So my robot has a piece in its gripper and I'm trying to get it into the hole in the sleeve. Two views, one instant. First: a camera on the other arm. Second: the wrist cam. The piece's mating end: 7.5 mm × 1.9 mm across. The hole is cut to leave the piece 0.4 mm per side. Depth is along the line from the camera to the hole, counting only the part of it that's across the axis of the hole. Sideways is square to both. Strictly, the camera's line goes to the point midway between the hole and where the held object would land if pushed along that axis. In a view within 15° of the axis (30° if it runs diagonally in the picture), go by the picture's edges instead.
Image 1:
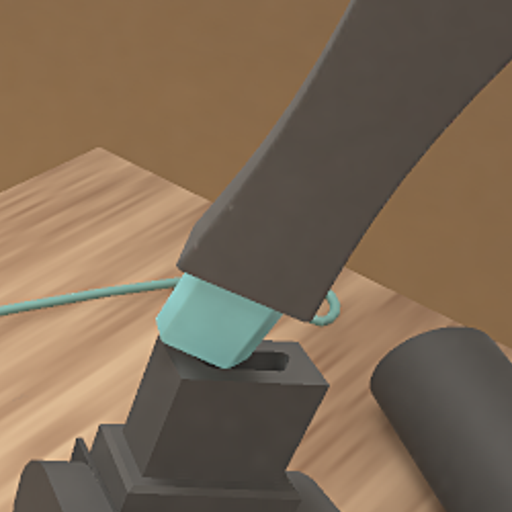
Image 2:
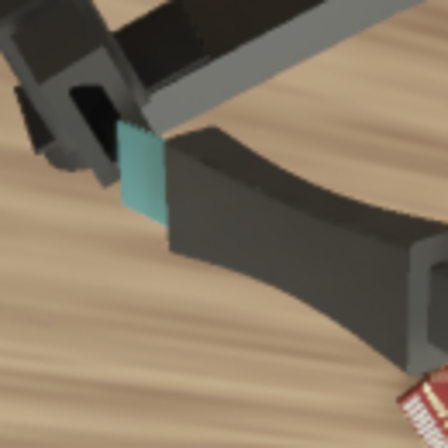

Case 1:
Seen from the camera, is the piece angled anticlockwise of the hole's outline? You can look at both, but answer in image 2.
No

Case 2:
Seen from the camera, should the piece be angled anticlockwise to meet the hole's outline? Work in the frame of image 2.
Yes

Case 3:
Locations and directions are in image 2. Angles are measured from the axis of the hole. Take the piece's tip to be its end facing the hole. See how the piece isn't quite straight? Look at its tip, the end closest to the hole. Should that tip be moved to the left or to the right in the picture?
Right

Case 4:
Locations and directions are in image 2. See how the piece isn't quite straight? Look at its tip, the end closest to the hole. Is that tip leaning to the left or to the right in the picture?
Left

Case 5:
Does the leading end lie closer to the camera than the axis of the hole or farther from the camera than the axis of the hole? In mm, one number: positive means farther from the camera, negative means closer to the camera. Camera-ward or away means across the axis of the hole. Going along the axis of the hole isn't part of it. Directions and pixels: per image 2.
3.9
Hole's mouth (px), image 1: (241, 359)
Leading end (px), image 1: (196, 347)
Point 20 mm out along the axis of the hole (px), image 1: (352, 111)
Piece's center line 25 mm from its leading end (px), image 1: (383, 88)
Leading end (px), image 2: (128, 160)
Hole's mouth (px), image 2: (103, 119)
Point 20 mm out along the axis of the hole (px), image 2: (178, 240)
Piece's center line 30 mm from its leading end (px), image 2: (371, 271)
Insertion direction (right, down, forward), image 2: [-0.27, -0.53, 0.81]
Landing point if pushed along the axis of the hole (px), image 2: (125, 154)
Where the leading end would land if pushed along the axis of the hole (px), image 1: (192, 357)

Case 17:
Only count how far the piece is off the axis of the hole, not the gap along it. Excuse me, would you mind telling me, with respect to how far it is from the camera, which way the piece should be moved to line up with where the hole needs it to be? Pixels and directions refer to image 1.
Farther from the camera

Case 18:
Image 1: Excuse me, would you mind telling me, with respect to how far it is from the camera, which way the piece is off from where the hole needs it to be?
Too near the camera
